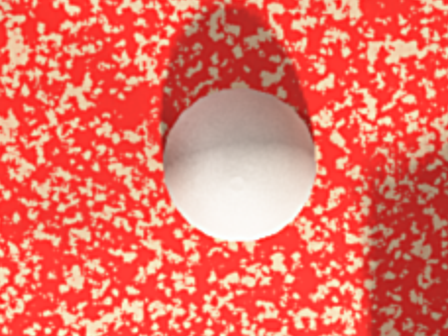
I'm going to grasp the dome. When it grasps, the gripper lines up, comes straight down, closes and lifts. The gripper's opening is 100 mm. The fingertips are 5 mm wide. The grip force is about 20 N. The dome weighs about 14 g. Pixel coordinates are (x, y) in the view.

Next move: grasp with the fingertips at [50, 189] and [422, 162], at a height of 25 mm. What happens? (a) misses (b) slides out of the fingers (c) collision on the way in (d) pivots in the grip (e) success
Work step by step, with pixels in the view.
Way in: clear.
Between the pads: nothing. They close 2 mm short of it.
Answer: a
